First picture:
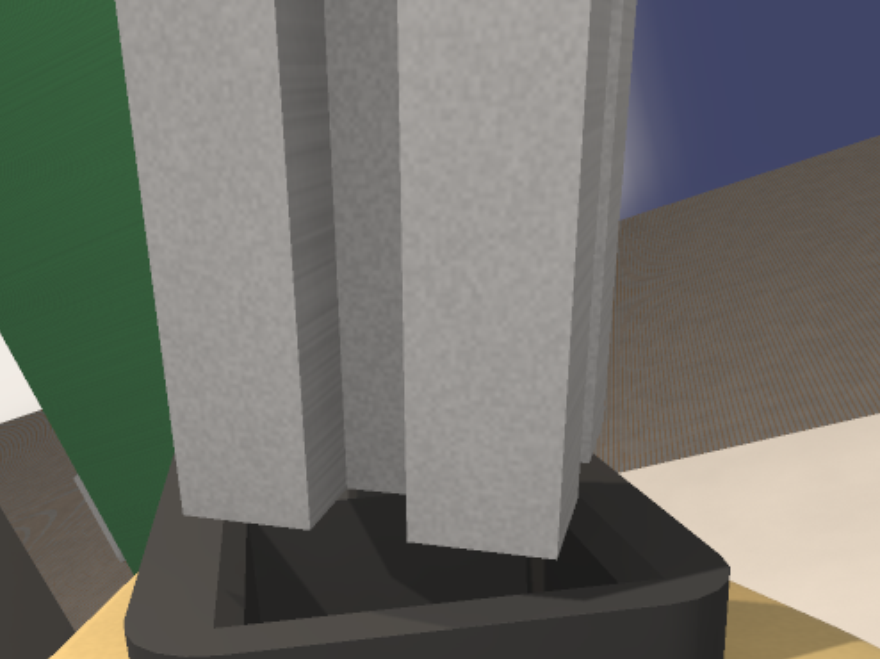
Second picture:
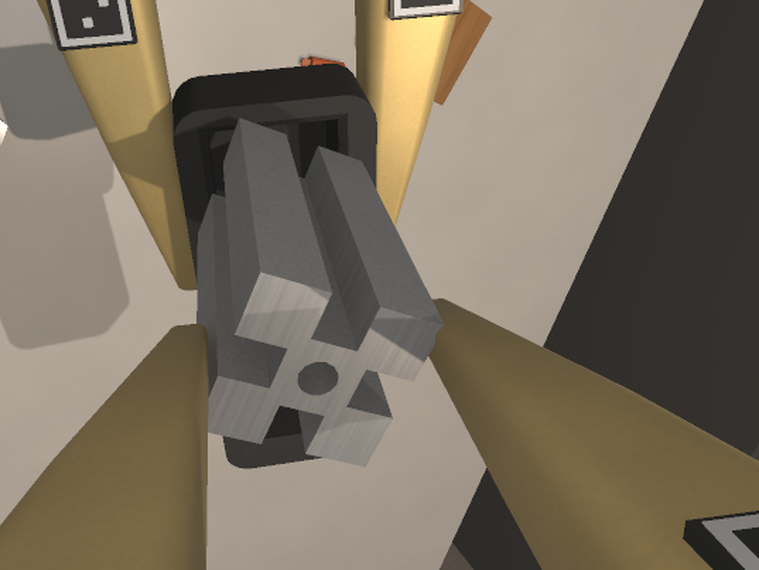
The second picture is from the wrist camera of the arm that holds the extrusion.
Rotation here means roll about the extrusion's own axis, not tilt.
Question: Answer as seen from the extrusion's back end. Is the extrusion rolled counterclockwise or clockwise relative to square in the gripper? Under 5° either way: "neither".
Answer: clockwise
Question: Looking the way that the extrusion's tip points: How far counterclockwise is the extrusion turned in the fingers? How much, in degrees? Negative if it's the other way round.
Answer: -24.6
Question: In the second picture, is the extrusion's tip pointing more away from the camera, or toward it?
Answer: away
